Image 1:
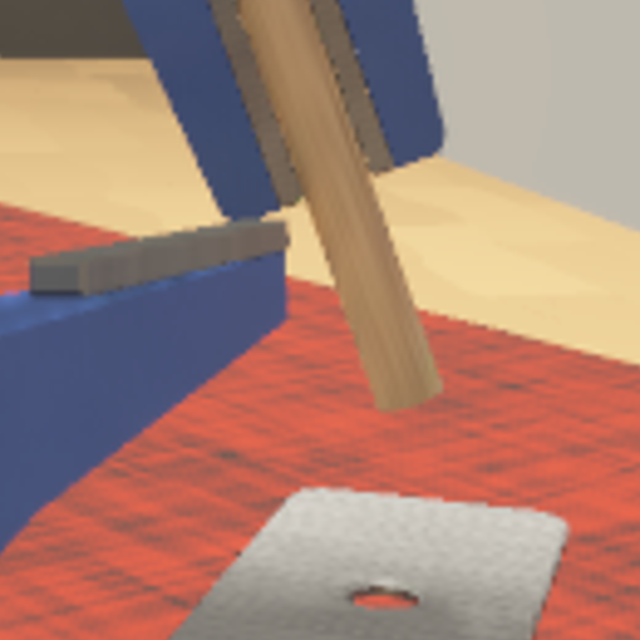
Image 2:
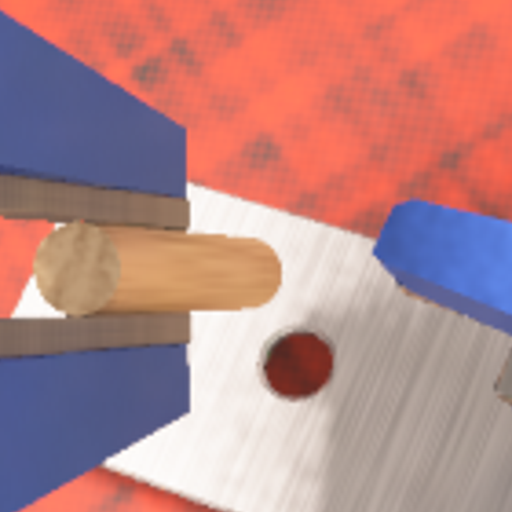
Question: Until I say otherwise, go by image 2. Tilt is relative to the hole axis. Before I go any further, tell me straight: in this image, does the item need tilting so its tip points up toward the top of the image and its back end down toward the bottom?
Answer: No
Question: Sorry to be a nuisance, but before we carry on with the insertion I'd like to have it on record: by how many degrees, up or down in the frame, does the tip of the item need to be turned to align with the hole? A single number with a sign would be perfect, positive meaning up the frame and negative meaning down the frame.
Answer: -21°
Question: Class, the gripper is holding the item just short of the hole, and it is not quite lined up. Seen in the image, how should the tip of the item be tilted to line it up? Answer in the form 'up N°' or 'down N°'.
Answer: down 21°
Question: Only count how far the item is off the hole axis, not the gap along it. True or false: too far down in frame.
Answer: False
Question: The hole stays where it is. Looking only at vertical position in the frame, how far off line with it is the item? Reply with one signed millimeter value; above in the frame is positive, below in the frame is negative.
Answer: +1.9 mm
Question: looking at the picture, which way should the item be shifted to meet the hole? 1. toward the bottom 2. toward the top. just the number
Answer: 1
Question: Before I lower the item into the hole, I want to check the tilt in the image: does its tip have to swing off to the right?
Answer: No
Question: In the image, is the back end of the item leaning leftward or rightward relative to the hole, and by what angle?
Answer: Leftward, 3°
